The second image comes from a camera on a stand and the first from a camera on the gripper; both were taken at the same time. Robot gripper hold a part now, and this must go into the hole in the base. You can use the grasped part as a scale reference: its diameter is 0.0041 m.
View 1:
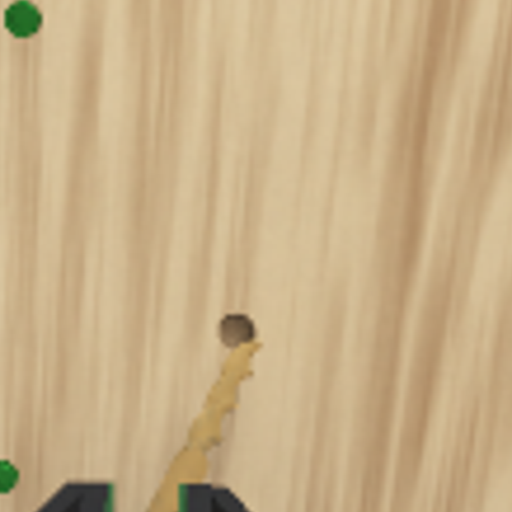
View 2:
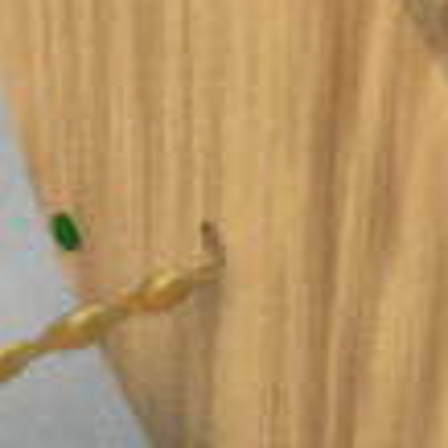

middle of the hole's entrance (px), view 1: [236, 331]
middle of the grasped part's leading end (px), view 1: [248, 348]
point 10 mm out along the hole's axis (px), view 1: [226, 358]
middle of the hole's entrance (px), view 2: [213, 244]
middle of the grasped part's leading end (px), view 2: [210, 271]
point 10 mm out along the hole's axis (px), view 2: [136, 281]
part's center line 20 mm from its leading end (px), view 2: [50, 342]
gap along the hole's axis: 2 mm
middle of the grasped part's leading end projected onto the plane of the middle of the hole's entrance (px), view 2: [223, 265]
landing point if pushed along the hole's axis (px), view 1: [250, 344]
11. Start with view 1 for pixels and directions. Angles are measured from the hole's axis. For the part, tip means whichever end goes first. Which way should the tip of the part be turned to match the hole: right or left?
Left
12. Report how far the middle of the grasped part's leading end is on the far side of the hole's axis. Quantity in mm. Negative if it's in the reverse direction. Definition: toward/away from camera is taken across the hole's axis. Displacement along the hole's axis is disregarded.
1
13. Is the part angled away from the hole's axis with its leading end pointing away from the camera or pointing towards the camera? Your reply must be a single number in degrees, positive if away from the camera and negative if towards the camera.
-1.5
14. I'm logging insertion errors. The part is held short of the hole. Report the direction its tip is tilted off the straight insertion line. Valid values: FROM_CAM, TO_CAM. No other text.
TO_CAM
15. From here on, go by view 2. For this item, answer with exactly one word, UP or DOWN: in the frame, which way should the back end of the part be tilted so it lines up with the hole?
DOWN
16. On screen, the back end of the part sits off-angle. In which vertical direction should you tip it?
Down
